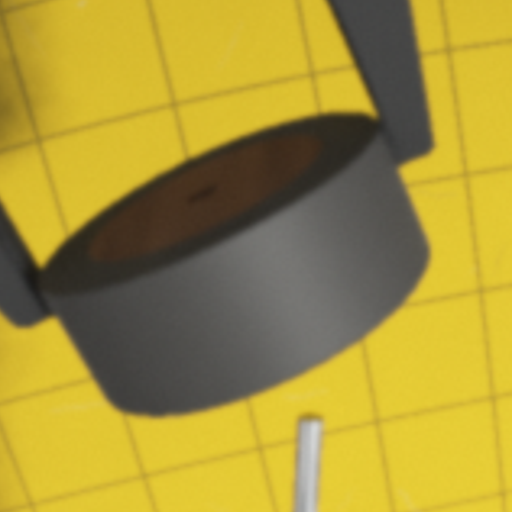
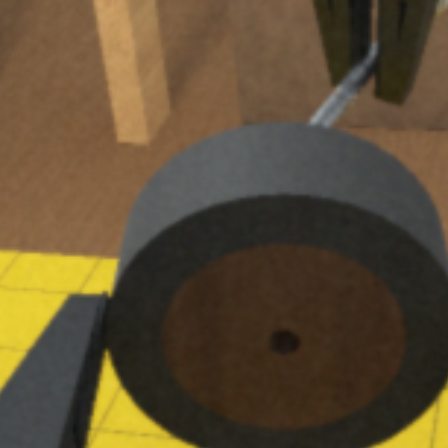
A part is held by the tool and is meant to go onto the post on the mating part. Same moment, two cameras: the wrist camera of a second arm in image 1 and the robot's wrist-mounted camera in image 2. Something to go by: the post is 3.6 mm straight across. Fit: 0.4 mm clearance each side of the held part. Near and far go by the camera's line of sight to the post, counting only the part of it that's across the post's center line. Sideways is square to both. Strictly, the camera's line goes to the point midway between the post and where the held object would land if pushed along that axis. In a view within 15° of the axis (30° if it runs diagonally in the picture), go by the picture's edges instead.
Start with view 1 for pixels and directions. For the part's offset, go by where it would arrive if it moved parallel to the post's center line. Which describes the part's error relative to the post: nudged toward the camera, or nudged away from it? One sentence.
It's nudged away from the camera.
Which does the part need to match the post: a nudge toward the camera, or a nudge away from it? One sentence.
It needs a nudge toward the camera.
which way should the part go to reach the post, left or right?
right
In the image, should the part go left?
No
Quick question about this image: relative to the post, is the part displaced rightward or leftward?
It's displaced leftward.
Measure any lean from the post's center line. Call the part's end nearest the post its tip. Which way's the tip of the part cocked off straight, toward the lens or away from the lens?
Away
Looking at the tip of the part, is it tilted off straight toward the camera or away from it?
Away
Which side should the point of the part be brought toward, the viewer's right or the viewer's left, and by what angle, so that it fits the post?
The viewer's left, 26°
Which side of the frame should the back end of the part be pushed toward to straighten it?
Right
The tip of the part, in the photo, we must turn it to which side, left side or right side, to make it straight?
left
